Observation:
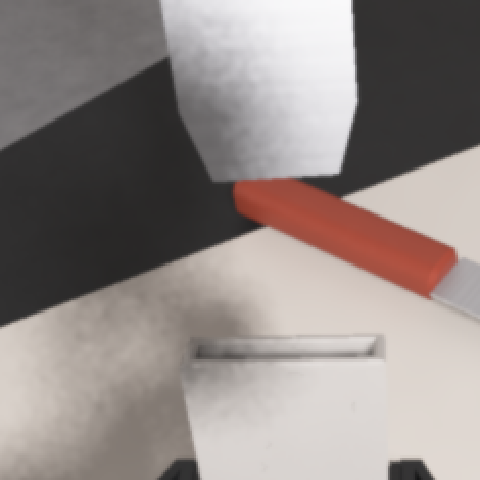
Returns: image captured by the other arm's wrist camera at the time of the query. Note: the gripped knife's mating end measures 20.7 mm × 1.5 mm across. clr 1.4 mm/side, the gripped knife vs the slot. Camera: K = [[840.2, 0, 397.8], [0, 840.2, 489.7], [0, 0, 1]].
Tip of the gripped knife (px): (276, 177)
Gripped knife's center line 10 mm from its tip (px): (266, 87)
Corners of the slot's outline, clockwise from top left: (198, 341), (373, 338), (373, 354), (193, 358)
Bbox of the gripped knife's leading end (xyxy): [213, 172, 339, 182]
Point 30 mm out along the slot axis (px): (259, 107)
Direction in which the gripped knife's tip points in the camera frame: [0.04, 0.85, 0.53]
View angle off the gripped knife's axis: 79 degrees
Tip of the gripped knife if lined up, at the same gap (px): (268, 195)
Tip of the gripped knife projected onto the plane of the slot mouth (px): (291, 326)
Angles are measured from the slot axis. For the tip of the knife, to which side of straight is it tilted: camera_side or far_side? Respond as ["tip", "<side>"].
["tip", "camera_side"]
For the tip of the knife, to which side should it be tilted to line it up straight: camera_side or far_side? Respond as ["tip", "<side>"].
["tip", "far_side"]
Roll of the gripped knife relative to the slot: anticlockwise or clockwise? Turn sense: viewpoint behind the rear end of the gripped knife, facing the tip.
Anticlockwise
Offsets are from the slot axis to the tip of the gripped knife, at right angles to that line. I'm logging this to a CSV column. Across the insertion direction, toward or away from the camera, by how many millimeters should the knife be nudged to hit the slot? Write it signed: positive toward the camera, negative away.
5.9
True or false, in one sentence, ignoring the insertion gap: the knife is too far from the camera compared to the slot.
True, it is too far from the camera.
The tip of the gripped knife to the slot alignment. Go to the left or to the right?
Left
